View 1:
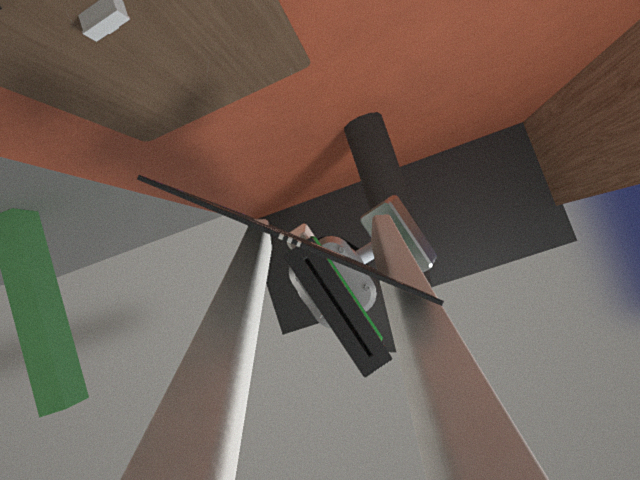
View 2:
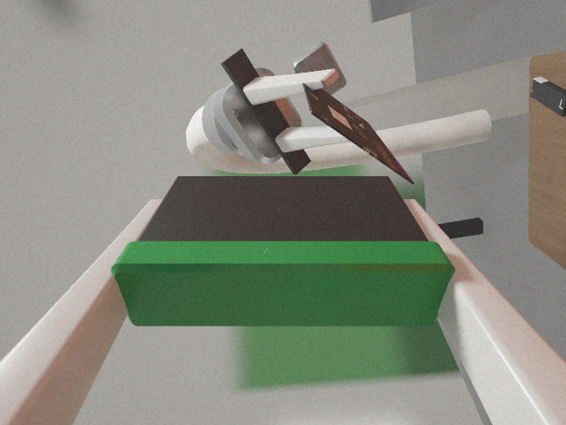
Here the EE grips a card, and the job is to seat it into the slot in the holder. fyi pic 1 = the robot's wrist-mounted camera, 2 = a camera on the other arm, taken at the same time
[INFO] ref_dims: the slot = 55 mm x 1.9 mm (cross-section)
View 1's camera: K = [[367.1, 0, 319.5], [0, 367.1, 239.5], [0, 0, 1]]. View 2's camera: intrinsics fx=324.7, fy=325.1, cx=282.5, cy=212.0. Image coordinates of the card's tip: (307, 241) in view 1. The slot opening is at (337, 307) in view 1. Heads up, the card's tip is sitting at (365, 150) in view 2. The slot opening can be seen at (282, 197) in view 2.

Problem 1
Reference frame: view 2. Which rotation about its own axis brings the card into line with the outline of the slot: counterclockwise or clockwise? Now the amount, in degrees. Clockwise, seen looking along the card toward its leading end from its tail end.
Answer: 34° clockwise
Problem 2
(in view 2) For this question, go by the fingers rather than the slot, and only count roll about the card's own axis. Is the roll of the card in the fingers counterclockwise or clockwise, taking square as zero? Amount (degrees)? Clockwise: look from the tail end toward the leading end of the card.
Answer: 25° clockwise
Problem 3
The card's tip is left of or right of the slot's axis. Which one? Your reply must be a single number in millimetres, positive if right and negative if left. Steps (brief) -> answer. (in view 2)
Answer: Leading end at (365, 150), slot at (282, 197)
Gap along the axis ≈ 27.5 mm
Pushed straight in, it lands at (384, 182)
Its miss has a component of 101.7 px right
Scale that way ≈ 3.05 px/mm
Offset = 101.7 / 3.05 = 33.3 mm
So: 33.3
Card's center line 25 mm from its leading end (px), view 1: (304, 241)
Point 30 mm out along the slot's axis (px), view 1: (341, 320)
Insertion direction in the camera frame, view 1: [0.00, 0.01, 1.00]
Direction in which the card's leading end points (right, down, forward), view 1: [0.00, 0.01, 1.00]
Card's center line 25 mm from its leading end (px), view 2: (353, 130)
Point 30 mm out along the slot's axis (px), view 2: (282, 162)
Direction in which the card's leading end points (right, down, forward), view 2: [0.01, 0.53, -0.85]
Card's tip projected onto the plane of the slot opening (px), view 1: (309, 241)
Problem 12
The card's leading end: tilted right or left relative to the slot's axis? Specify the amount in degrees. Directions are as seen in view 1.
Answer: 0°
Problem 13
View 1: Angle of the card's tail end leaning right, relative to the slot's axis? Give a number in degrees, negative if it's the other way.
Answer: 0
